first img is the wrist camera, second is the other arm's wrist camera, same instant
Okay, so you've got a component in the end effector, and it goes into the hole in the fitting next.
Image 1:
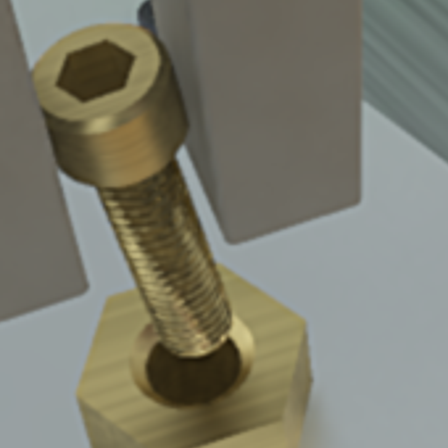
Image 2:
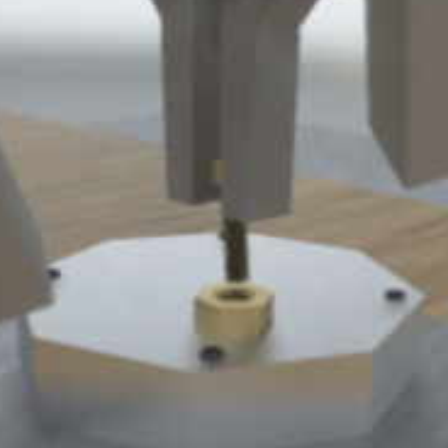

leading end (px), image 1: (195, 324)
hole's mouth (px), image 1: (191, 356)
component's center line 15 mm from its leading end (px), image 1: (147, 201)
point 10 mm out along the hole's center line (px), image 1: (175, 275)
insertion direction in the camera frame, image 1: [0.07, 0.67, 0.74]
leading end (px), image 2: (237, 280)
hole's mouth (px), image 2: (234, 294)
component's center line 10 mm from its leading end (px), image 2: (235, 236)
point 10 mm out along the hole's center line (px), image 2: (235, 252)
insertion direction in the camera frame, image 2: [-0.04, 0.98, 0.22]
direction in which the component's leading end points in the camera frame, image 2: [0.04, 0.99, 0.14]
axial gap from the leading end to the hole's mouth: 4 mm
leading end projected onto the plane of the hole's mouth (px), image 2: (237, 295)
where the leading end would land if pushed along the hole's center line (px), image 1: (201, 352)
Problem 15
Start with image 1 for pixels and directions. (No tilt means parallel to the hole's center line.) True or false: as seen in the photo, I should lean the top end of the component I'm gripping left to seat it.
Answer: False
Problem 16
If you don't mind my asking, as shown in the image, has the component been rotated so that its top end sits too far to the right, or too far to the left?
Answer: Its top end sits 6° too far to the left.
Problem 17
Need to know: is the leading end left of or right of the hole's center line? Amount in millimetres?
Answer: 1 mm right
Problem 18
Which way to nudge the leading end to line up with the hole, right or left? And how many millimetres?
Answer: 1 mm left
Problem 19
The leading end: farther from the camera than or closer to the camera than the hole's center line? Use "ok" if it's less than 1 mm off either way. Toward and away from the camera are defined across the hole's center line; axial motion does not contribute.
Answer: ok
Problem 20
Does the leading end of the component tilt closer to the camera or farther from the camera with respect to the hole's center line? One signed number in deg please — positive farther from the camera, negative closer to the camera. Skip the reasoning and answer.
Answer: +1
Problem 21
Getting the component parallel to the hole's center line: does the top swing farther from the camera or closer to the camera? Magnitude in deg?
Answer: 1° farther
